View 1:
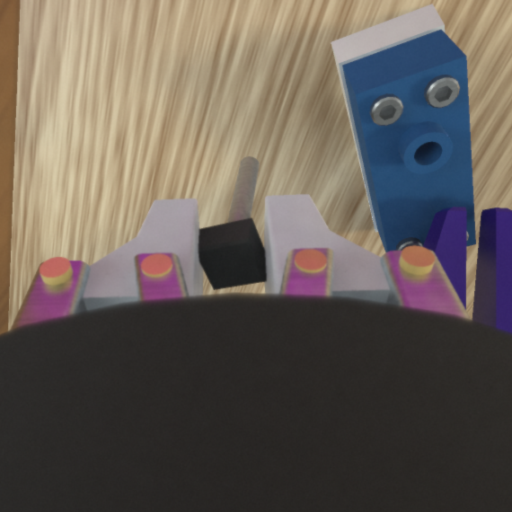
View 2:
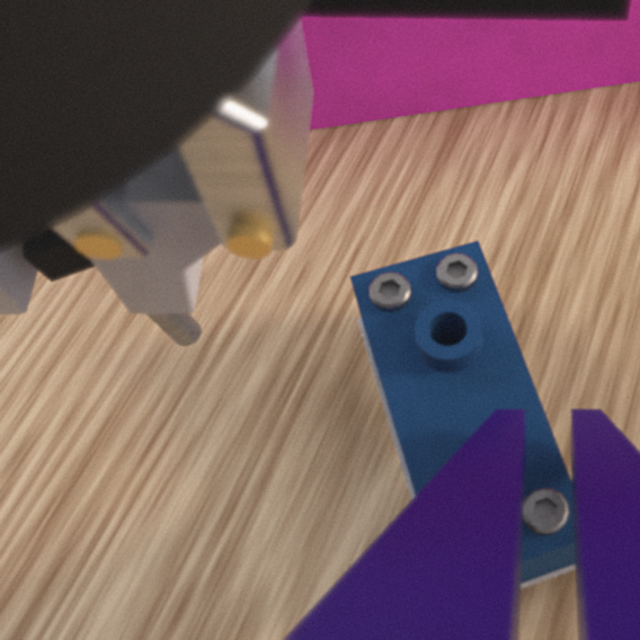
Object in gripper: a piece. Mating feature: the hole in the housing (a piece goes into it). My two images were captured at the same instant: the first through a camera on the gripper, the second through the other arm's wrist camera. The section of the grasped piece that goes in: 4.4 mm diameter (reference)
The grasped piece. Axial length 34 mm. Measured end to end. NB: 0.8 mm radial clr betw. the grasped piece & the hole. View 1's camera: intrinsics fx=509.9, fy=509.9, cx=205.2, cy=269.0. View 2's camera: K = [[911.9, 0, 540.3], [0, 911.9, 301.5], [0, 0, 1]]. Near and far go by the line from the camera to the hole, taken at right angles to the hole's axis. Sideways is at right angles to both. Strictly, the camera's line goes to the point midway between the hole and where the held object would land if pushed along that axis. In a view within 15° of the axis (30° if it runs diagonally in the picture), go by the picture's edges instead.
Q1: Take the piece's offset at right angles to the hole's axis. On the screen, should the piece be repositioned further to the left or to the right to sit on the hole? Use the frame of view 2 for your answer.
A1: It should be repositioned further to the right.

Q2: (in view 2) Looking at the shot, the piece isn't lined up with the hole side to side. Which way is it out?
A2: Left

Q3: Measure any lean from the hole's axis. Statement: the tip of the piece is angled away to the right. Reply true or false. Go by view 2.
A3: true

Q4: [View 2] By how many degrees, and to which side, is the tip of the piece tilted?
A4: 8° to the right

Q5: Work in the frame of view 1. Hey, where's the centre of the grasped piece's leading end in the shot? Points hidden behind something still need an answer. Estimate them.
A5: (249, 164)

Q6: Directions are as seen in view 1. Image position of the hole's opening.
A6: (428, 153)

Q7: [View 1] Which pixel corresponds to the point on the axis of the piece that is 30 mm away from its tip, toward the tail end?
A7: (233, 251)

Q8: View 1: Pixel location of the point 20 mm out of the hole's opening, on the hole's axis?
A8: (459, 207)

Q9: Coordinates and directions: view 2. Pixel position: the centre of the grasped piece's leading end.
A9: (187, 333)

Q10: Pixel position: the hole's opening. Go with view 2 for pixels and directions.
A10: (448, 329)

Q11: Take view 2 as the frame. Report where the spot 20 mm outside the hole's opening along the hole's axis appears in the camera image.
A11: (441, 263)

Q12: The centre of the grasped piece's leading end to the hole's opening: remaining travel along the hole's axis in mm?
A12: 0 mm

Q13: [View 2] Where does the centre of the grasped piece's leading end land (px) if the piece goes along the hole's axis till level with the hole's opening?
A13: (188, 334)

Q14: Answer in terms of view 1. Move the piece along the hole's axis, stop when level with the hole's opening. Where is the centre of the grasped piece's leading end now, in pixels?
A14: (249, 163)
